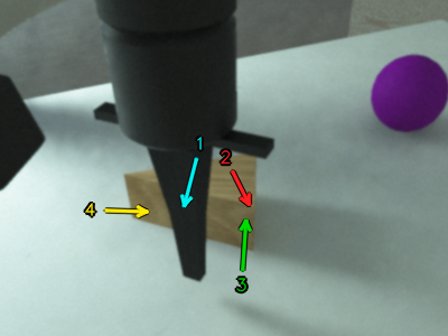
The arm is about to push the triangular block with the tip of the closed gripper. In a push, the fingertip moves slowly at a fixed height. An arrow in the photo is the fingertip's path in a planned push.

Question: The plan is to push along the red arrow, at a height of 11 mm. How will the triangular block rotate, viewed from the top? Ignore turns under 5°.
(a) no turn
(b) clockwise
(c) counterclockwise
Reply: b
